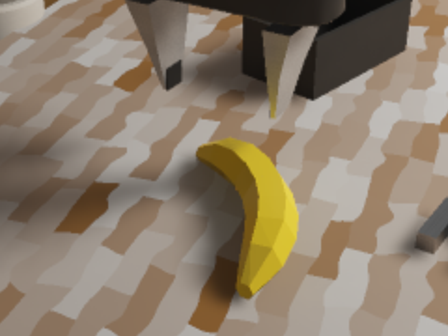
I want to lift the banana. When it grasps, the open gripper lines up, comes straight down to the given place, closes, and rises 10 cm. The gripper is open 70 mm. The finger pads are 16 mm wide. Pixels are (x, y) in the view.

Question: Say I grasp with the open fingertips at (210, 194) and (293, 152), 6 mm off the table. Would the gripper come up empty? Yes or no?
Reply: No
